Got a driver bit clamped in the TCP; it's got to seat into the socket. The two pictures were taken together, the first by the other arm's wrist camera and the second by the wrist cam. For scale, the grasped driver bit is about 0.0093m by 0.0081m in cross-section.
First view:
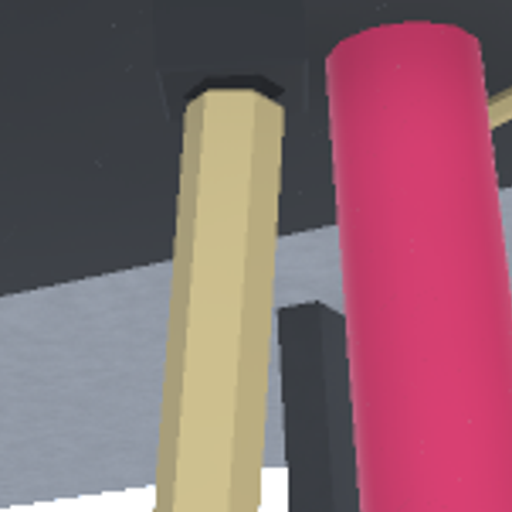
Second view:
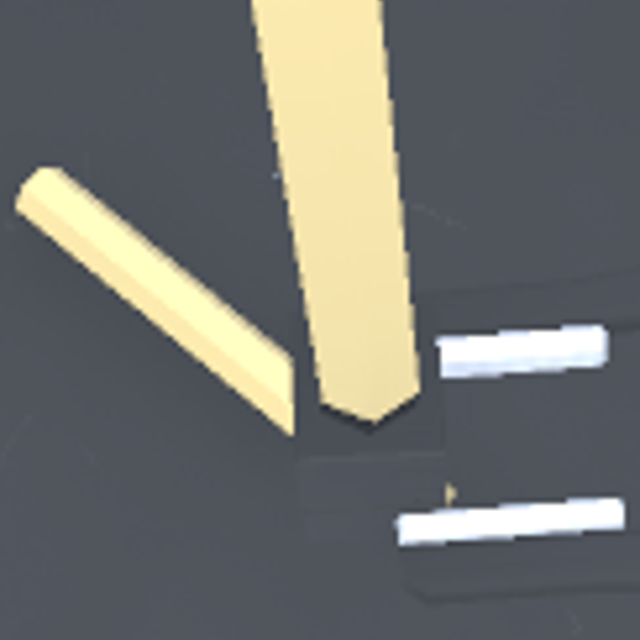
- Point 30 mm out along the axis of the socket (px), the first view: (251, 409)
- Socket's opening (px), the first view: (234, 93)

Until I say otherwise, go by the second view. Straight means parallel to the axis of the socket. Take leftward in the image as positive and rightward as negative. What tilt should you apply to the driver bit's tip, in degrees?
1.8°
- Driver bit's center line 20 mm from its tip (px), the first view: (220, 310)
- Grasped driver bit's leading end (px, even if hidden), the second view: (369, 375)
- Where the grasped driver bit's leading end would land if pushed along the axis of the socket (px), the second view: (369, 380)
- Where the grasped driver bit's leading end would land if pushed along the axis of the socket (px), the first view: (234, 92)

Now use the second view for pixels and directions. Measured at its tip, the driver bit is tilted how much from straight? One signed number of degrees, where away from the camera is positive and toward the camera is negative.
-6.8°
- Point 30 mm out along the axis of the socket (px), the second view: (355, 231)
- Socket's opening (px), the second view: (366, 379)
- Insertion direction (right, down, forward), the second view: [0.04, 0.42, 0.91]
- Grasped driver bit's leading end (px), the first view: (235, 102)
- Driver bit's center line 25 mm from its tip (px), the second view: (347, 219)
